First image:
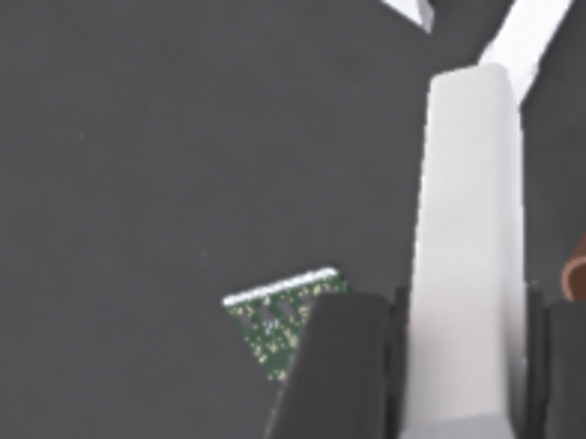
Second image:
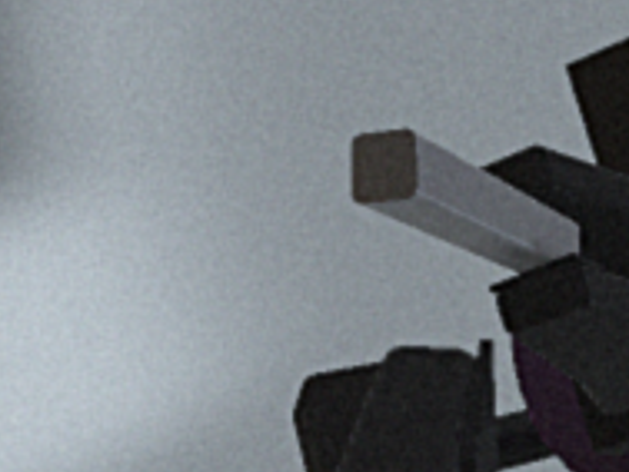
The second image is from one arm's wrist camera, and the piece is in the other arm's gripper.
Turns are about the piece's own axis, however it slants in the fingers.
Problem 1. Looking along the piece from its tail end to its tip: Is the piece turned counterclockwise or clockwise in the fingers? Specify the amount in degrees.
Counterclockwise, 16 degrees

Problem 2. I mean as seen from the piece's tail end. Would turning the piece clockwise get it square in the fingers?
Yes

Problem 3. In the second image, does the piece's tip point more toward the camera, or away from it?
Toward

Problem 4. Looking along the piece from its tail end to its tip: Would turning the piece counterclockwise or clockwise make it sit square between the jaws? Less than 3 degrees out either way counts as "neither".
Clockwise

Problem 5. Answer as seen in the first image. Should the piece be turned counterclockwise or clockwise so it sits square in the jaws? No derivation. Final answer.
Clockwise
